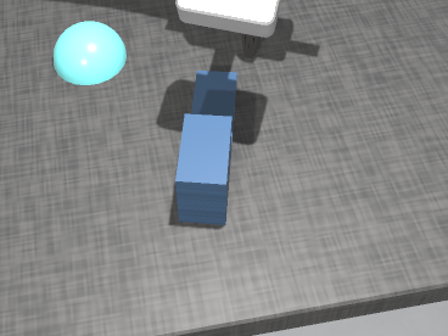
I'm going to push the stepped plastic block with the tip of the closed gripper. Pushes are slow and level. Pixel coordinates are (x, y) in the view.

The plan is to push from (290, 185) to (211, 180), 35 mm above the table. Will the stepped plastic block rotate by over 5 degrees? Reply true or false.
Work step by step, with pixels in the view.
In the view, it goes mostly left.
The center of mass is at (207, 153). Projected to the push's height, it's at (207, 144).
The push's line passes below the center of mass.
Pushing left, below the center of mass, turns it clockwise.
Answer: true
